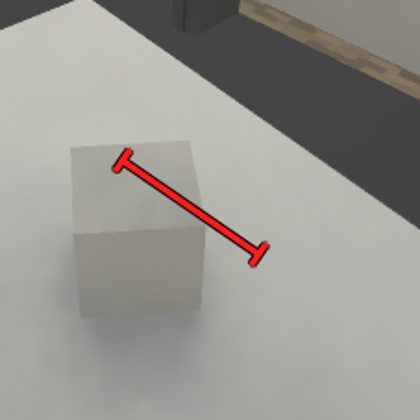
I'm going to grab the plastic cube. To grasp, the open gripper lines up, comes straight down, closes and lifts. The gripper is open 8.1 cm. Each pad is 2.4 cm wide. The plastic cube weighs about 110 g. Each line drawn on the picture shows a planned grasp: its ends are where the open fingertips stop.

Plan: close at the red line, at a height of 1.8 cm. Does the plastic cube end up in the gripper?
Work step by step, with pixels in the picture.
Open fingertips: [122, 160] and [258, 254]
Way in: clear.
The fingers overlap it by 3.2 cm from their tips.
They meet a corner or a slope.
That's too steep for friction to hold.
Answer: No.
